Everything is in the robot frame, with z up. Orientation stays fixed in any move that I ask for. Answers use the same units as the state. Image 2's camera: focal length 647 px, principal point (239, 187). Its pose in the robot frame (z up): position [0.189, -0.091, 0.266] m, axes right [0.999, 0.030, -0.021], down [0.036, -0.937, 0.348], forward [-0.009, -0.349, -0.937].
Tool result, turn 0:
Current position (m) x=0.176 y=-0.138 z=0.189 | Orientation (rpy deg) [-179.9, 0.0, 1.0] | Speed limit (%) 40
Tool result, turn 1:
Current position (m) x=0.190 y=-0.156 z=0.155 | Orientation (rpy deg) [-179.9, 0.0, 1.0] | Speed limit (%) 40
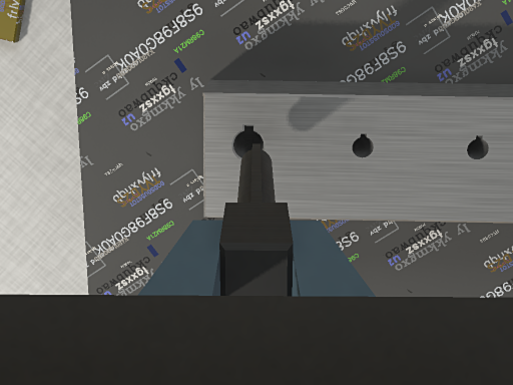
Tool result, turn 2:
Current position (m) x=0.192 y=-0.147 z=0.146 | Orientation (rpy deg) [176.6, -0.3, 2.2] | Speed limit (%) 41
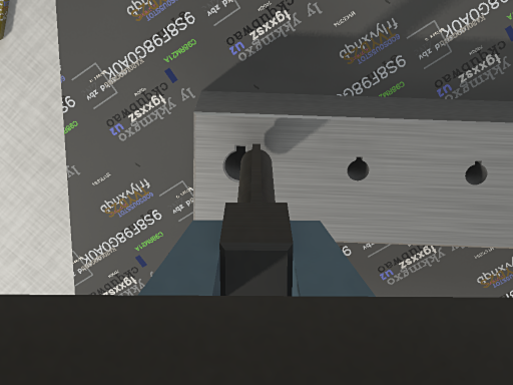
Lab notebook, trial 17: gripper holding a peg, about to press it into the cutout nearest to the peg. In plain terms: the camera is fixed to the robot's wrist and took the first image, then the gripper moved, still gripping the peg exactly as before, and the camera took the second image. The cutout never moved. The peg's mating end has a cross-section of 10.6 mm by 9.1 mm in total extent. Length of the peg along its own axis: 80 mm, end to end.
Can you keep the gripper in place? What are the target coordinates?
x=0.192 y=-0.147 z=0.146
